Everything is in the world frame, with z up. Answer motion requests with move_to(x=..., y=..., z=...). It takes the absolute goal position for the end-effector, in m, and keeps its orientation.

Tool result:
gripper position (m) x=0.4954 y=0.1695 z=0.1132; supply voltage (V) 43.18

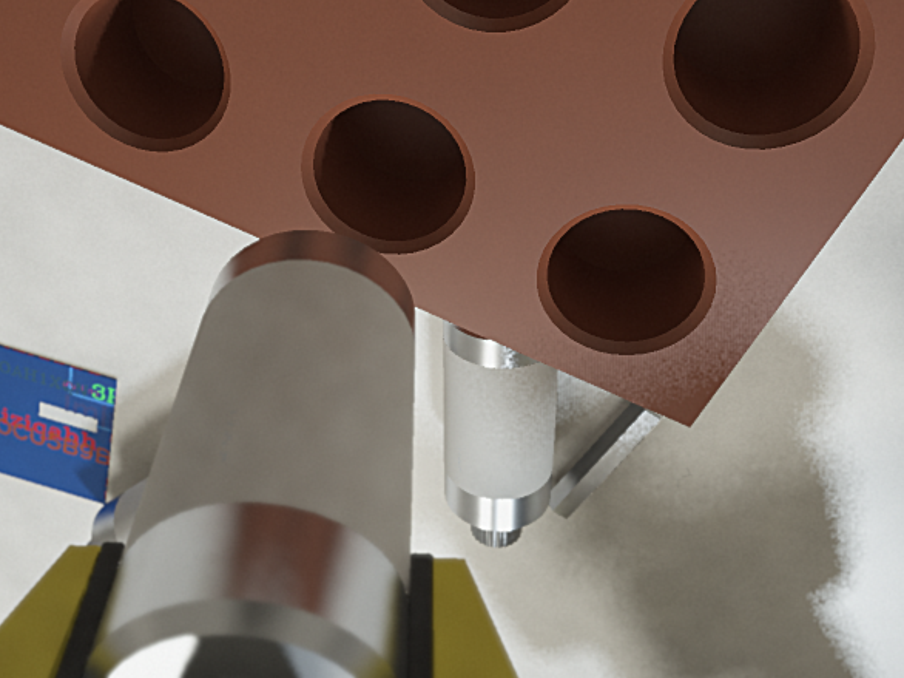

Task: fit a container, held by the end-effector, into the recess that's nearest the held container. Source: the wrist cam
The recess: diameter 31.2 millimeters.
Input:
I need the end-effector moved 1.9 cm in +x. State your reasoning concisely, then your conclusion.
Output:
Now at x=0.4954 y=0.1695 z=0.1132
Move by x=0.0190 y=0.0000 z=0.0000
x: 0.4954 + 0.0190 = 0.5144
y: 0.1695 + 0.0000 = 0.1695
z: 0.1132 + 0.0000 = 0.1132
=> move_to(x=0.5144, y=0.1695, z=0.1132)
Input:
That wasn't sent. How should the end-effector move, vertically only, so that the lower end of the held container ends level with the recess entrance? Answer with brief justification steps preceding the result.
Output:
Now at x=0.4954 y=0.1695 z=0.1132
Move by x=0.0000 y=0.0000 z=-0.0590
x: 0.4954 + 0.0000 = 0.4954
y: 0.1695 + 0.0000 = 0.1695
z: 0.1132 - 0.0590 = 0.0542
=> move_to(x=0.4954, y=0.1695, z=0.0542)
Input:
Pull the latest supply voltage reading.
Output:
43.18 V
